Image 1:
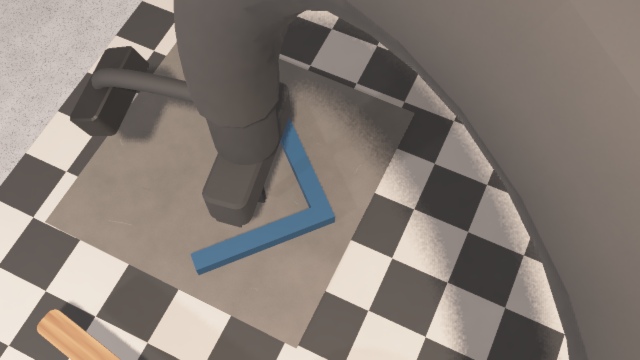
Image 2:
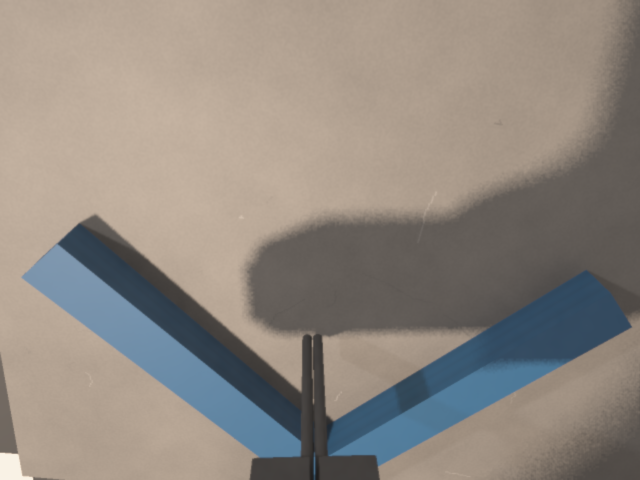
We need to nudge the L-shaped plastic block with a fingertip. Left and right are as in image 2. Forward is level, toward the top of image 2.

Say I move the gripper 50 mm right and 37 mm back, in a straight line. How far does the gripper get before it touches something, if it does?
About 37 mm

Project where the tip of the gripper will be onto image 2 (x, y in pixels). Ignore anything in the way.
[448, 421]
